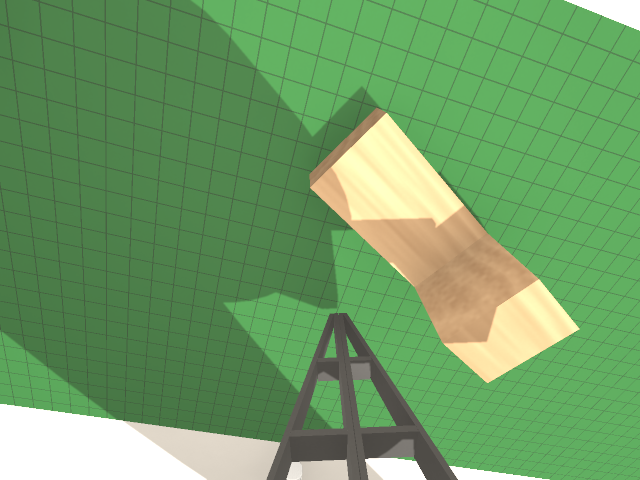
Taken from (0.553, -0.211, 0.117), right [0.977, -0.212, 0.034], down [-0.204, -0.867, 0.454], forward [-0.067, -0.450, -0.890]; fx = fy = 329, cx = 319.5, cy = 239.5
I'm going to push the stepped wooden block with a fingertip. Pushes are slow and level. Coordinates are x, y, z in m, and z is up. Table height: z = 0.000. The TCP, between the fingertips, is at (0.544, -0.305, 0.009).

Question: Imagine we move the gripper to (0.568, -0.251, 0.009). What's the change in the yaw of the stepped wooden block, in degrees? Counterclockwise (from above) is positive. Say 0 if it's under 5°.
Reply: -25

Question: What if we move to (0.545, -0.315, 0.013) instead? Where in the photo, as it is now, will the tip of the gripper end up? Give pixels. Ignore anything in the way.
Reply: (344, 344)
